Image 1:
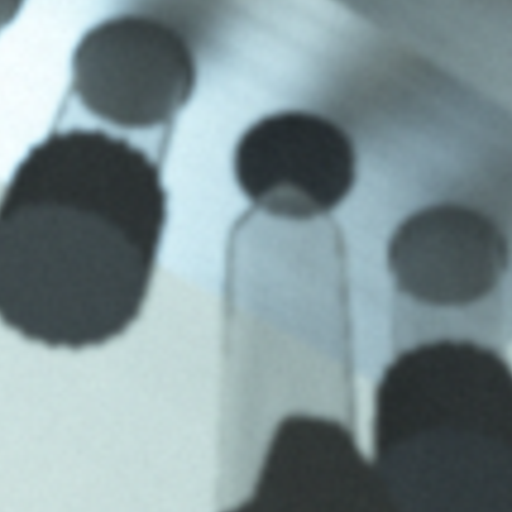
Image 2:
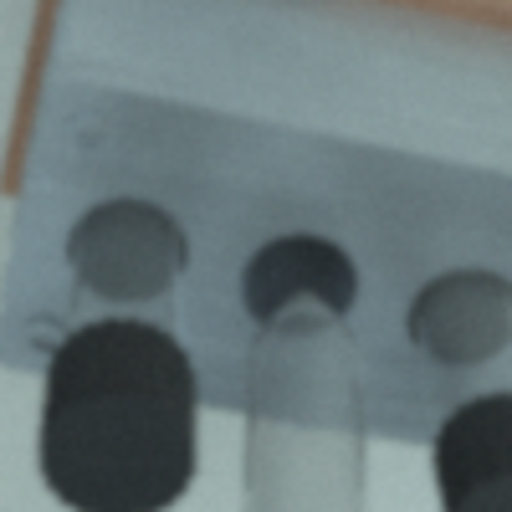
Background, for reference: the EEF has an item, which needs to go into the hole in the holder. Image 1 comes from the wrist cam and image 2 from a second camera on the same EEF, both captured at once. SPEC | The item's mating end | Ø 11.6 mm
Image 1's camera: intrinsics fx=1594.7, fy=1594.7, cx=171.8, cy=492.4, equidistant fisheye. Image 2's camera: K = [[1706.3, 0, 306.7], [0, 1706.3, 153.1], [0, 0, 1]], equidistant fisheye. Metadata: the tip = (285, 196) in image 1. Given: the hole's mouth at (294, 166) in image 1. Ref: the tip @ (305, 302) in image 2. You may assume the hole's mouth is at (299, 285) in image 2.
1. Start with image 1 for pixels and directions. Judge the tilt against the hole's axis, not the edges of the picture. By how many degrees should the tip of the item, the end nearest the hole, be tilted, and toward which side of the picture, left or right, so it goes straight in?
4.2° to the right
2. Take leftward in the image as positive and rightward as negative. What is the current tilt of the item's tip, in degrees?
4.2°
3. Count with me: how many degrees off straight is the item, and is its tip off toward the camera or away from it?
1.9 degrees, away from the camera.
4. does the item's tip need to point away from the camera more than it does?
no
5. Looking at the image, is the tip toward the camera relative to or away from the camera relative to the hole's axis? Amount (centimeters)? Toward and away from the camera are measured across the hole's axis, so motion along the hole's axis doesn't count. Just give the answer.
away, 0.08 cm
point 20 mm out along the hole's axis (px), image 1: (279, 269)
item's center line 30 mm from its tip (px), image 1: (286, 365)
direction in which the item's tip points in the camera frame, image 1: [0.05, -0.64, 0.77]
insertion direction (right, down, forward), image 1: [0.13, -0.65, 0.75]
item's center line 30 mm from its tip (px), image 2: (305, 481)
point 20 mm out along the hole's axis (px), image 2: (311, 386)
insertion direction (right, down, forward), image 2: [-0.07, -0.44, 0.90]
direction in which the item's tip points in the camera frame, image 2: [0.00, -0.48, 0.88]
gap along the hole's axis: 0.52 cm
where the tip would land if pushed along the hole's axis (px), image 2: (302, 278)
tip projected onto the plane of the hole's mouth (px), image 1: (288, 172)
